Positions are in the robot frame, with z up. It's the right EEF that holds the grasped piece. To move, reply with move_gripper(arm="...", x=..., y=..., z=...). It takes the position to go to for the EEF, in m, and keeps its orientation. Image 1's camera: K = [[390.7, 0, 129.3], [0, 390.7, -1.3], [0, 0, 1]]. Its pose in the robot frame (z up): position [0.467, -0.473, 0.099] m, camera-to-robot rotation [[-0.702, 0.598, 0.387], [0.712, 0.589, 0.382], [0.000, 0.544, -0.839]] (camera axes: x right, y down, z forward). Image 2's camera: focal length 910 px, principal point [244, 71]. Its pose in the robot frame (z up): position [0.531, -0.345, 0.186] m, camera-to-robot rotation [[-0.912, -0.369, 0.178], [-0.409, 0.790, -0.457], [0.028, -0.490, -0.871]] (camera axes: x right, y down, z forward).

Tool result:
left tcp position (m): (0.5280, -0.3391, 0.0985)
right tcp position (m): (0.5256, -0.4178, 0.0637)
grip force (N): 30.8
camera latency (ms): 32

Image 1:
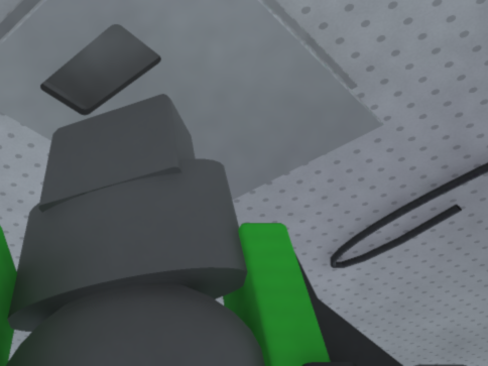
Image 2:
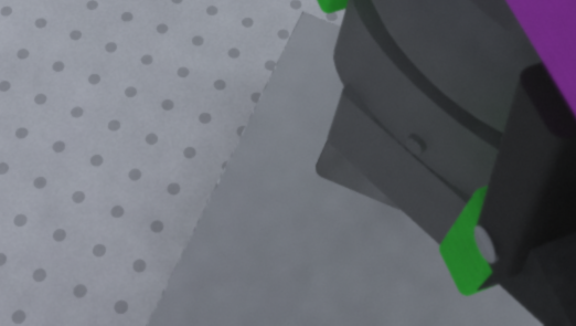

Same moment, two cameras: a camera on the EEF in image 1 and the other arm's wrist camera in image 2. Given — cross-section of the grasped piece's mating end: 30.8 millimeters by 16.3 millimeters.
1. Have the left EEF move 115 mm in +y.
move_gripper(arm="left", x=0.5280, y=-0.2241, z=0.0985)

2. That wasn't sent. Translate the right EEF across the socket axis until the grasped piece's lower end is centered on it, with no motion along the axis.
move_gripper(arm="right", x=0.5274, y=-0.4254, z=0.0637)
